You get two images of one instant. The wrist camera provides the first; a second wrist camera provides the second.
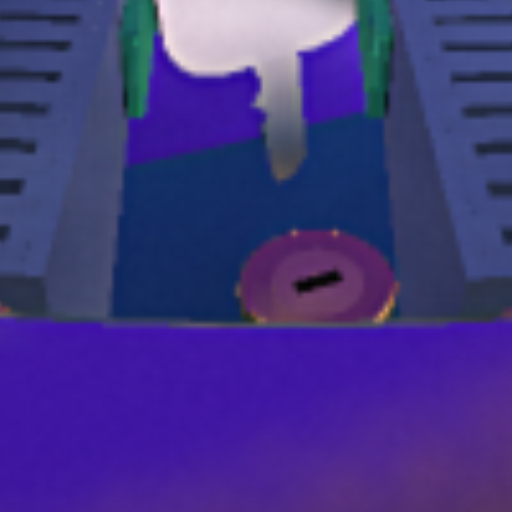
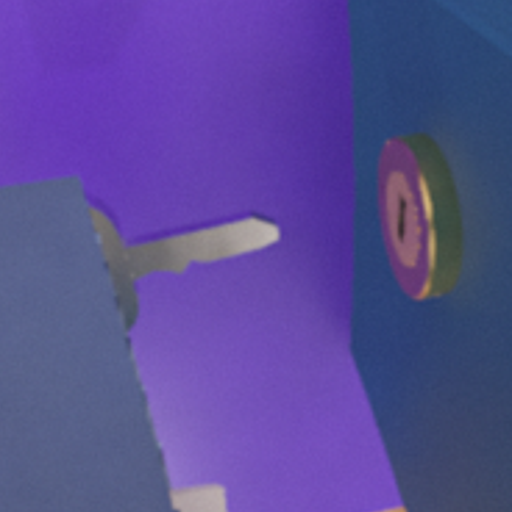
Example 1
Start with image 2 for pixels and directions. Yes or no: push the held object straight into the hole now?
No. Tilt the held object's back end 4° toward the top of the picture and 3° toward the viewer, pivoting on its leading end. Shift the held object 1.7 mm toward the bottom of the picture and 7.3 mm toward the viewer. Then slide it straight in.

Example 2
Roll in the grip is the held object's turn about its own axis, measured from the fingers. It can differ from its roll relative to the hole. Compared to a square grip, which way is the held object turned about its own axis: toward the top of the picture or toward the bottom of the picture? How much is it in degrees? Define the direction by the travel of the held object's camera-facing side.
Up, 21°

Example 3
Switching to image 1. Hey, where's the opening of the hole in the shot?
[317, 281]

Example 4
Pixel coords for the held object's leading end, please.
[281, 173]

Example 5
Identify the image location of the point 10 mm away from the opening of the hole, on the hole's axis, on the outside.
[320, 232]

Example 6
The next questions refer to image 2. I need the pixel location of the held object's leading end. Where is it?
[276, 228]

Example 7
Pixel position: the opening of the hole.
[402, 219]

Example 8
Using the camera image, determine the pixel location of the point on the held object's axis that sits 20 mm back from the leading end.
[134, 260]

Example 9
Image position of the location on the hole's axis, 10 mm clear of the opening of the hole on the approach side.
[329, 232]

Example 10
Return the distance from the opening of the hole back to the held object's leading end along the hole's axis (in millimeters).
15.8 mm

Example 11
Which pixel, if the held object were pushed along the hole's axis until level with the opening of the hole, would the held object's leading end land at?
[385, 209]

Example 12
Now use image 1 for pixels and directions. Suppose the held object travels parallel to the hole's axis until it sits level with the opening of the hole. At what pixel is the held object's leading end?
[279, 253]

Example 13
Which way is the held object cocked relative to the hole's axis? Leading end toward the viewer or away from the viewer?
Away
